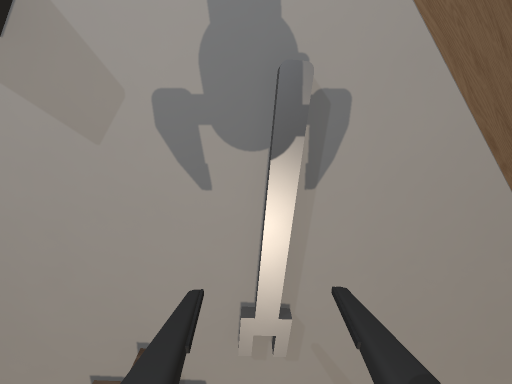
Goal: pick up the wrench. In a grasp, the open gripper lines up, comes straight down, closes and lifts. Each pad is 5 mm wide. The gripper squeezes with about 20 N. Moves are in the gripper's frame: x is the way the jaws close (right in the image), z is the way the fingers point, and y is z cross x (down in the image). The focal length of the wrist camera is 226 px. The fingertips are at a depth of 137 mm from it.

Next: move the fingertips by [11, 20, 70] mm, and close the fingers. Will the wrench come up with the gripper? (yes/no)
yes
